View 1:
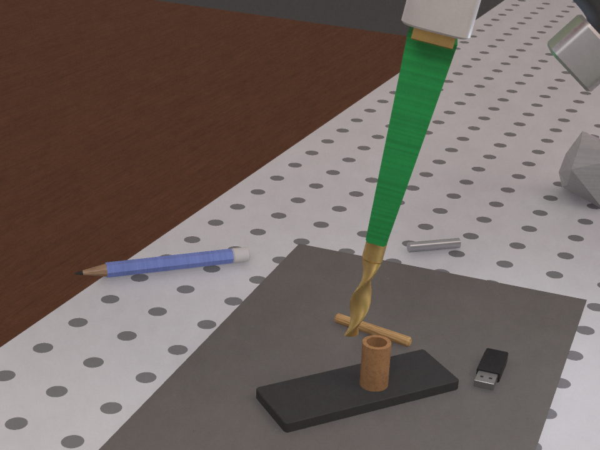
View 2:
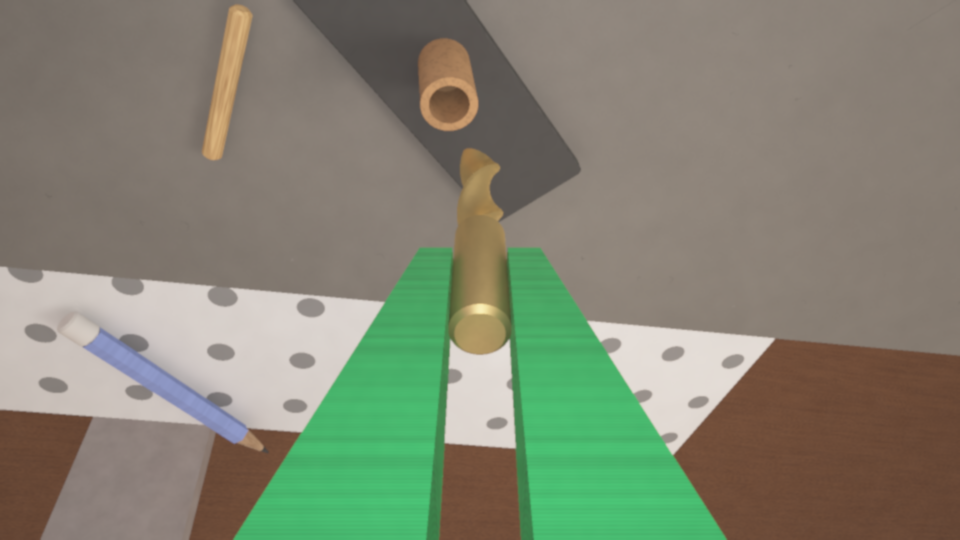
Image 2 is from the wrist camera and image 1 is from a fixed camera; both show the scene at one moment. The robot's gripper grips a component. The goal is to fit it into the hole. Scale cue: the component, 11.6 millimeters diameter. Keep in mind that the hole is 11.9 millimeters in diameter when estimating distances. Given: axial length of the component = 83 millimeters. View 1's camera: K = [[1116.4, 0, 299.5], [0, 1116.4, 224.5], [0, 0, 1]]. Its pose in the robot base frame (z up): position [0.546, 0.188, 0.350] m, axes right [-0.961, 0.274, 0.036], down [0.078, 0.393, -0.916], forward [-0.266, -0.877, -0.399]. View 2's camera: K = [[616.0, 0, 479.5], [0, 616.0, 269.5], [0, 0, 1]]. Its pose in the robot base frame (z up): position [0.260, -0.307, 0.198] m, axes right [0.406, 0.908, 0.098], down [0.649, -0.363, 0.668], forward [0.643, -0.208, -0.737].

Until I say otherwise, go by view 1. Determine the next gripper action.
Swing the component's tail end 10.8 deg left and 5.0 deg closer to the camera, pivoting on its leading end. Shift the component 15 mm right and 7 mm farther from the camera. Then slide it straight in.
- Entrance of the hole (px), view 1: (376, 342)
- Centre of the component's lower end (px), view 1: (351, 334)
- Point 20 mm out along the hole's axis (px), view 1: (379, 311)
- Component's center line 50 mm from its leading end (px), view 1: (373, 253)
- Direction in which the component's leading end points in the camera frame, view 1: [-0.23, 0.92, 0.32]
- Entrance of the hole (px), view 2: (449, 104)
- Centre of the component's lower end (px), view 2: (479, 160)
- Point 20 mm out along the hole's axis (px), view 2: (454, 140)
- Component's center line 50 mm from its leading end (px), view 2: (479, 243)
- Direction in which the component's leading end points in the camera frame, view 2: [0.00, -0.53, 0.85]
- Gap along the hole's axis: 8 mm
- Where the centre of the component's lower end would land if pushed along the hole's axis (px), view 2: (477, 146)
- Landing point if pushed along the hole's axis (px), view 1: (350, 346)
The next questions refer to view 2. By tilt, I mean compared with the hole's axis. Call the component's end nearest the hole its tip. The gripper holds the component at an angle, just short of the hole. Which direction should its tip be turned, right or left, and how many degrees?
Left, 4.2 degrees
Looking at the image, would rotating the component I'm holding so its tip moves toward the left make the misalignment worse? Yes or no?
No
